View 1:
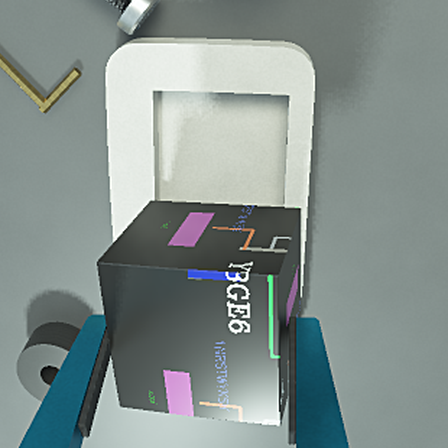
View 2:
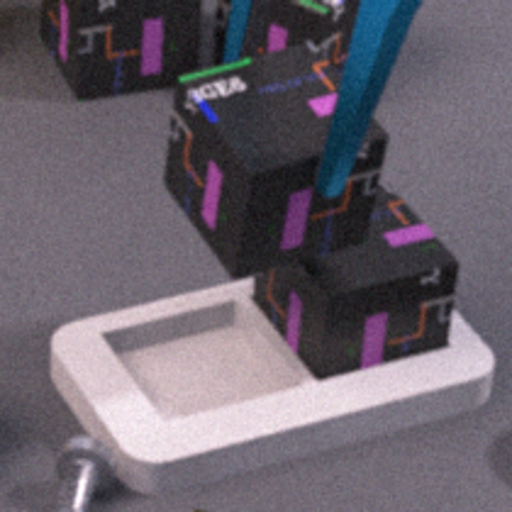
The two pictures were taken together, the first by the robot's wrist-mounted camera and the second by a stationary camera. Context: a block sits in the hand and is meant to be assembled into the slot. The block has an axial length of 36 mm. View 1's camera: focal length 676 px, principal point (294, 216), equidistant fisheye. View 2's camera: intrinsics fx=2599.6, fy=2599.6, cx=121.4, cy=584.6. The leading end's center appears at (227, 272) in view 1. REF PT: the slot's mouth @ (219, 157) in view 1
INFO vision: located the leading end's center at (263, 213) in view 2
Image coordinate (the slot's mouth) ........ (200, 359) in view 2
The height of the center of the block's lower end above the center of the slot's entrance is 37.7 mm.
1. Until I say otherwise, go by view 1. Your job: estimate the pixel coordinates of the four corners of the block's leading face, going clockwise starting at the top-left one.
(151, 199), (301, 207), (301, 340), (163, 328)

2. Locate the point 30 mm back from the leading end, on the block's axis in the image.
(197, 334)

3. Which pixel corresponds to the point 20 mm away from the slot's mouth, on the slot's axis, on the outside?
(212, 180)

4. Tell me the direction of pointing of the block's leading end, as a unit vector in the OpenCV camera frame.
[0.14, -0.39, 0.91]

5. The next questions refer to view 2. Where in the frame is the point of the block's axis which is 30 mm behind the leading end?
(279, 123)

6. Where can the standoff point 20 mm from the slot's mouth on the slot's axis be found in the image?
(204, 297)

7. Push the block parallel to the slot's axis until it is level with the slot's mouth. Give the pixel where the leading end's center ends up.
(254, 330)

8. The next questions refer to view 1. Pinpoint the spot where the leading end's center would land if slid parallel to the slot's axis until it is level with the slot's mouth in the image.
(237, 214)

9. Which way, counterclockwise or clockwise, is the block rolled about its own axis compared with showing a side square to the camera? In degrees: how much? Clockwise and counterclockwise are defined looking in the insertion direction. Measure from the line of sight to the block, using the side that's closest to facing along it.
counterclockwise, 25°

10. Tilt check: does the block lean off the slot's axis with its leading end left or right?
right

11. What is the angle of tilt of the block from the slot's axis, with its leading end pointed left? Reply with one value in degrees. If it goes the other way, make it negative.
-8

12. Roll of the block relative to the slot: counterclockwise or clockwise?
counterclockwise

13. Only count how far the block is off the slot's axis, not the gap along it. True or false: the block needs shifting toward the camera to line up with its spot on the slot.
True

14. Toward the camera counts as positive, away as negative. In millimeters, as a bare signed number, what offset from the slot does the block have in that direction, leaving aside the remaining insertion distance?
-17.1

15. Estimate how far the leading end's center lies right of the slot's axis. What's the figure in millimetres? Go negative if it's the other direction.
9.2

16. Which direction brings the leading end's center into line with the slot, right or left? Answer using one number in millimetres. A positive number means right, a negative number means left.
-9.2

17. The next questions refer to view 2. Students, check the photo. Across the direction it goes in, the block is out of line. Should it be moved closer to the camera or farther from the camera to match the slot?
Closer

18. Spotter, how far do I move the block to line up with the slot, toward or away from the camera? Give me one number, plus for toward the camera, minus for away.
+13.9 mm

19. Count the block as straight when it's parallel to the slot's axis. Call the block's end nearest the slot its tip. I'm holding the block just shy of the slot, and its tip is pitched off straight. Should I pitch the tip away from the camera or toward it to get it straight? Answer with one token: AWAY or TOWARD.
TOWARD

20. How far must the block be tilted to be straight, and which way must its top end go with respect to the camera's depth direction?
7 degrees, top end away from the camera
